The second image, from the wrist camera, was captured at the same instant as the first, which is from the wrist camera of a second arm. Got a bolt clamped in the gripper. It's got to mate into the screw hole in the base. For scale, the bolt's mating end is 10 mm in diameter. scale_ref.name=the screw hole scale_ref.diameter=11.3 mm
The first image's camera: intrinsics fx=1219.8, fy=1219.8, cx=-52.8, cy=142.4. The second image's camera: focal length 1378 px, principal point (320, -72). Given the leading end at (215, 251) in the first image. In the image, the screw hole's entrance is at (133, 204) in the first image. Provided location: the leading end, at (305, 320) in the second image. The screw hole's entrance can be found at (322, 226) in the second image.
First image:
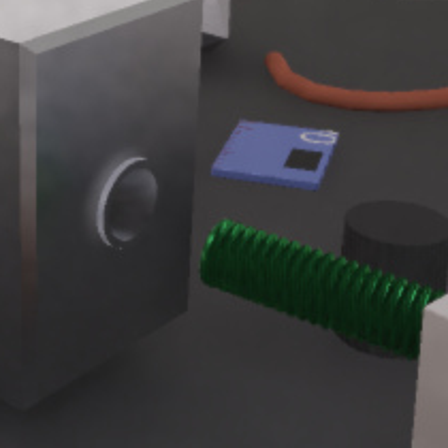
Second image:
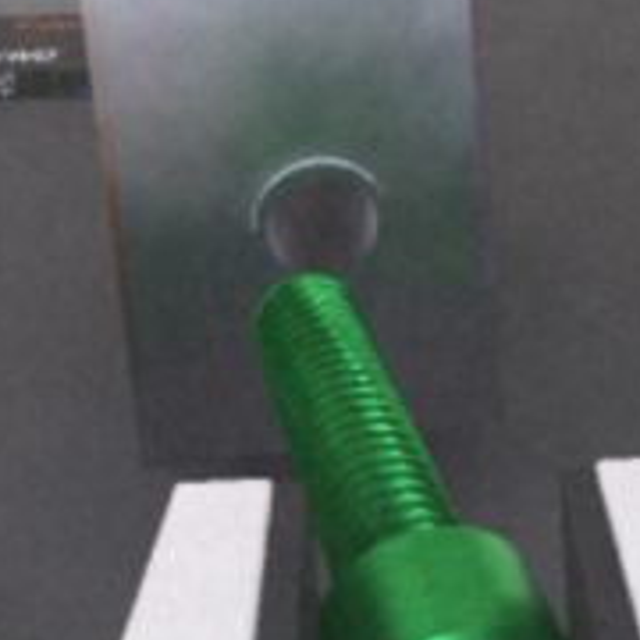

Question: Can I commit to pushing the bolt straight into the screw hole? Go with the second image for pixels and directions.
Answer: Not yet. Tilt the bolt's back end 8° to the left and 3° toward the viewer, pivoting on its leading end. Move the bolt 3.0 mm to the right. Then slide it straight in.

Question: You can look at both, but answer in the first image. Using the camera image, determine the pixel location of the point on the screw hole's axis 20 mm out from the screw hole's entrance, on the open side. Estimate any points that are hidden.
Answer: (247, 247)

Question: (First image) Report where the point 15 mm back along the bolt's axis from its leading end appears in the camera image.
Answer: (318, 287)

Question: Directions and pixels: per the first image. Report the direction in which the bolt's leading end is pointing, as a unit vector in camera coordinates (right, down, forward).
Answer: [-0.78, -0.27, 0.57]

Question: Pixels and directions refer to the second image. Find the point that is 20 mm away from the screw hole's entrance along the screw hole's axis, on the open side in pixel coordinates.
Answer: (341, 328)

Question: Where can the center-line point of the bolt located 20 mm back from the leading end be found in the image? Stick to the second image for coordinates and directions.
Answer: (360, 460)

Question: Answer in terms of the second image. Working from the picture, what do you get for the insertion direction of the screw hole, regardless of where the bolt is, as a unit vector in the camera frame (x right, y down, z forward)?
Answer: [-0.08, -0.24, 0.97]

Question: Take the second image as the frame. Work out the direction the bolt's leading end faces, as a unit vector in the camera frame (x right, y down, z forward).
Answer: [-0.22, -0.27, 0.94]

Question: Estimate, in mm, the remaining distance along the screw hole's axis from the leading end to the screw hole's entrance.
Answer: 16.7 mm

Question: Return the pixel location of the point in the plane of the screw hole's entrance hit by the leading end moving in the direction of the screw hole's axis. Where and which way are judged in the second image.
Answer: (293, 236)

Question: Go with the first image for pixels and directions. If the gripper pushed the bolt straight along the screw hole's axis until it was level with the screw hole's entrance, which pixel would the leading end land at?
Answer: (120, 215)

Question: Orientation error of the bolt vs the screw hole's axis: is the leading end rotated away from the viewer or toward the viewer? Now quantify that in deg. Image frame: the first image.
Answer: 8° toward

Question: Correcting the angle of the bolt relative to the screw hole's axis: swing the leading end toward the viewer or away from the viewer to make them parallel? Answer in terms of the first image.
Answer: Away
